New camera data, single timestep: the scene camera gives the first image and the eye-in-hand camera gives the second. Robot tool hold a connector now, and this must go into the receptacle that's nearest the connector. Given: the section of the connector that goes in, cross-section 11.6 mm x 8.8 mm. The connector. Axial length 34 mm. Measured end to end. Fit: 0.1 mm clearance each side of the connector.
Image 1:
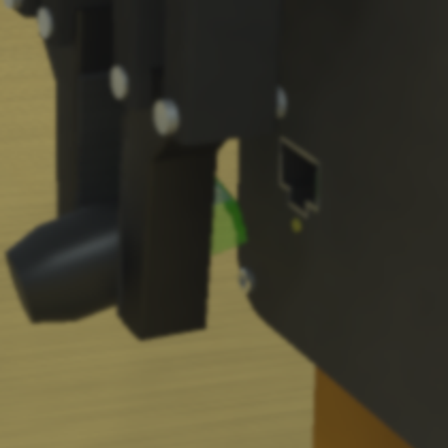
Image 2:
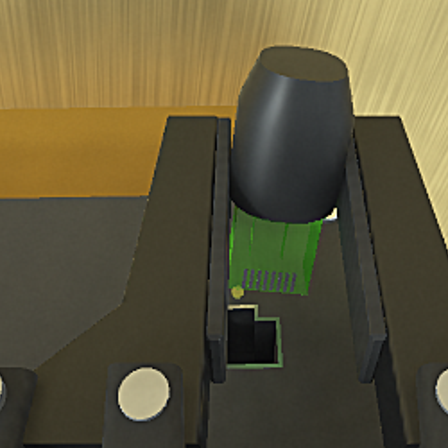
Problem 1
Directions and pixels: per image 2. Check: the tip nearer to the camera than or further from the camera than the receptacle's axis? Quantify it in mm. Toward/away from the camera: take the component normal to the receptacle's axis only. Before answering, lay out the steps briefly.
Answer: Image 2: tip at (265, 276), receptacle at (238, 342)
Image 1: tip at (231, 206), receptacle at (299, 173)
Let g be the gap along the axis, d the offset away from image 2's camera, and s the offset to the right in image 2
s ≈ 4.1 mm
In image 2 it looks 8.9 mm out along the axis: 0.45 g + 0.89 d - 0.04 s = 8.9
In image 1 it looks 11.0 mm out along the axis: 0.9 g + 0.18 d + 0.4 s = 11.0
Solving: g = 9.3 mm, d = 5.5 mm
Final answer: further, 5.5 mm
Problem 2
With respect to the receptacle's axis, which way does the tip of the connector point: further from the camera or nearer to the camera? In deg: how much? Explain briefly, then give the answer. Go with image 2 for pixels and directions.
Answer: Tip at (265, 276)
30 mm back along its center line: (297, 94)
If it were straight, that would be at (270, 133)
The difference has a component of 46.8 px further from the camera
At about 5.62 px/mm, that's 46.8 / 5.62 = 8.3 mm
Its rear end leans asin(8.3 / 30) = 16° that way, so its tip points nearer to the camera
Final answer: nearer, 16°
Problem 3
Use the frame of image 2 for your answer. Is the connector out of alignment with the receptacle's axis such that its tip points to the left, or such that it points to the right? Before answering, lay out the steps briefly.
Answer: Tip at (265, 276)
30 mm back along its center line: (297, 94)
If it were straight, that would be at (270, 133)
The difference has a component of 30.9 px to the right
At about 8.24 px/mm, that's 30.9 / 8.24 = 3.7 mm
Its rear end leans asin(3.7 / 30) = 7° that way, so its tip points to the left
Final answer: left
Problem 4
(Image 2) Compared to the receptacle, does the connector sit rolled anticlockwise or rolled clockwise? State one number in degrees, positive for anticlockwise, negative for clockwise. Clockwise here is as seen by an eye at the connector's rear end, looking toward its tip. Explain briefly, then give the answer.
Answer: Across its tip, its midline runs from (226, 273) to (304, 280)
Matched to the receptacle, that would run from (226, 274) to (304, 279)
So it's rolled about 1° clockwise
Final answer: -1
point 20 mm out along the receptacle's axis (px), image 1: (179, 192)
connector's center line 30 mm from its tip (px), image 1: (46, 277)
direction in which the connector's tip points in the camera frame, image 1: [0.91, -0.33, 0.26]
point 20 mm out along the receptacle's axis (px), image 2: (236, 268)
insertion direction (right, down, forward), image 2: [0.00, 0.74, 0.67]
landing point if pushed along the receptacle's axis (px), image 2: (264, 309)
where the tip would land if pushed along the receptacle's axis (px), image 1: (285, 197)
